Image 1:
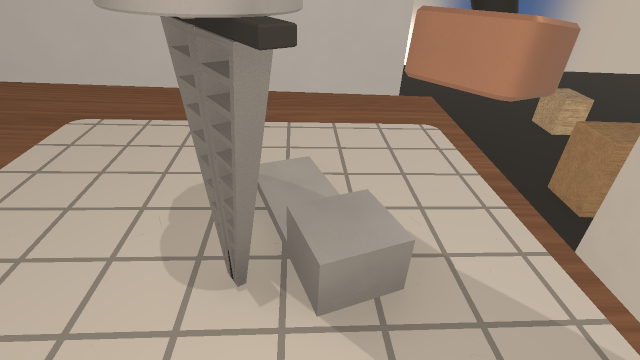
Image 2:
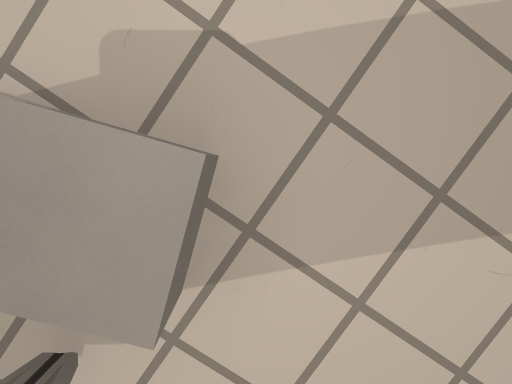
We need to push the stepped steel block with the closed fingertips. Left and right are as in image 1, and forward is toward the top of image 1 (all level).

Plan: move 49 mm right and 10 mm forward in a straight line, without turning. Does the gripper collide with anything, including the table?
Yes.
